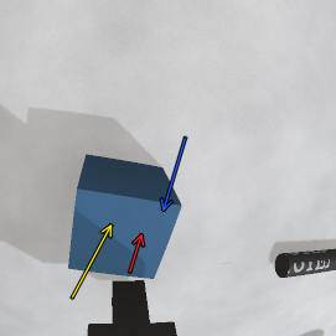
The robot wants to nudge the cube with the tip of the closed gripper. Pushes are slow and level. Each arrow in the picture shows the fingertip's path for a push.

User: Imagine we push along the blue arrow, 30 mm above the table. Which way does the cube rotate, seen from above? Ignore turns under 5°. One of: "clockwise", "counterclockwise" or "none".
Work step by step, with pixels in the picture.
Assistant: The push goes from (185, 137) to (163, 209).
In the picture, it goes mostly down.
The center of mass is at (119, 214). Projected to the push's height, it's at (120, 232).
The push's line passes right of the center of mass.
Pushing down, right of the center of mass, turns it clockwise.
Answer: clockwise
